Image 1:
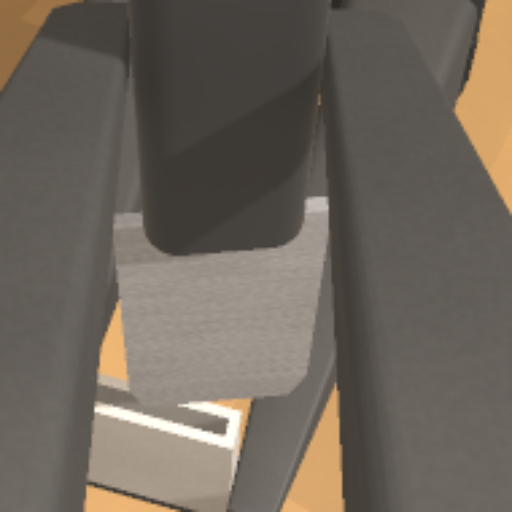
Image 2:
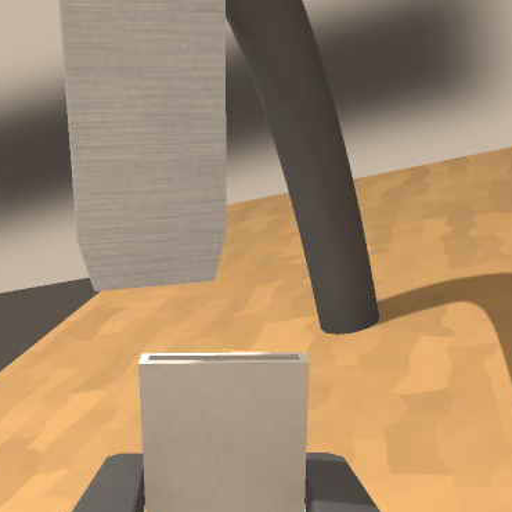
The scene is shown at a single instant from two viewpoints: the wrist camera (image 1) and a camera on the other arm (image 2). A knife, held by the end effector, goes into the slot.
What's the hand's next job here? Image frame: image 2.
Turn the knife 19.8° clockwise, as seen from its back end. Shift the knife 11.1 mm to the right and 1.1 mm toward the viewer. Then slide it straight in.
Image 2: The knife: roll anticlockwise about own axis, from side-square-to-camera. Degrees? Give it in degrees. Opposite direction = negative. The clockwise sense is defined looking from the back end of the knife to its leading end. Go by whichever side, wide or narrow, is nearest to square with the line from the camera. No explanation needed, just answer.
14.2
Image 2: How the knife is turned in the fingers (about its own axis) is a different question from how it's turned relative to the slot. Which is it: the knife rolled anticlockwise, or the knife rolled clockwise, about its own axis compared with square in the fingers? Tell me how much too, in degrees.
7.8° anticlockwise
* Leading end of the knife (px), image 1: (216, 397)
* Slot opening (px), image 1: (145, 405)
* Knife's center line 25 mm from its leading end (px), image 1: (218, 326)
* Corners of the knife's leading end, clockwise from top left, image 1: (145, 401), (287, 388), (288, 394), (145, 407)
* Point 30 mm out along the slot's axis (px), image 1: (138, 324)
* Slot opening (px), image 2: (223, 357)
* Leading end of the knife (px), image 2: (155, 285)
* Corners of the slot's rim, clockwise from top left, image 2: (149, 355), (297, 354), (299, 359), (147, 360)
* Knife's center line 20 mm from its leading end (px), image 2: (150, 159)
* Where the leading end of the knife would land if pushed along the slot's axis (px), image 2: (158, 357)
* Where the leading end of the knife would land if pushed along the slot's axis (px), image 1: (215, 428)
